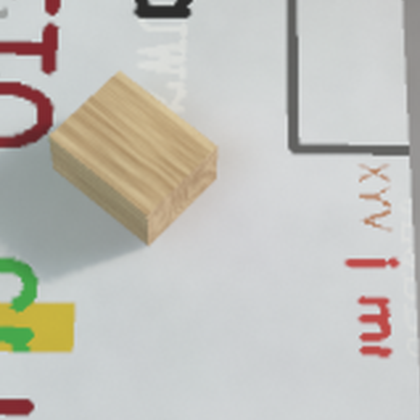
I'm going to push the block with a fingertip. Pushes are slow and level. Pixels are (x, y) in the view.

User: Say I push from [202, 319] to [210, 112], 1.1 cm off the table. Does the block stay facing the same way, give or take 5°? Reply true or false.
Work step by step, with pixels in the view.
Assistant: In the view, it goes mostly up.
The center of mass is at [133, 157].
The push's line passes right of the center of mass.
Pushing up, right of the center of mass, turns it counterclockwise.
Answer: false
